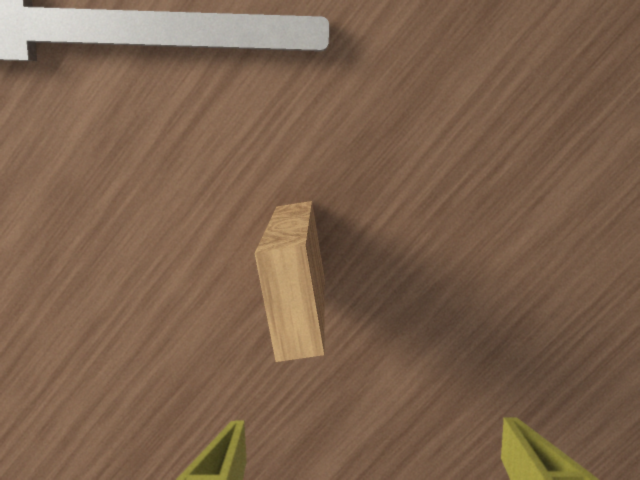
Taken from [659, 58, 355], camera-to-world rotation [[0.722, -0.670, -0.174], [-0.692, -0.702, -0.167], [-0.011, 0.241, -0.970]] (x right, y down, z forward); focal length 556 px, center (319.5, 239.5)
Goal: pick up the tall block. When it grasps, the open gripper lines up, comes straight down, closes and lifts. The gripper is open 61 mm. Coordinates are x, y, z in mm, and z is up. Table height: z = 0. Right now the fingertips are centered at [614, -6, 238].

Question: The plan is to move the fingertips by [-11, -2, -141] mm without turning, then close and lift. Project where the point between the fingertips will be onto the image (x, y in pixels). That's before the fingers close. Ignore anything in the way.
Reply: [336, 285]

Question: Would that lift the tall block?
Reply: No.
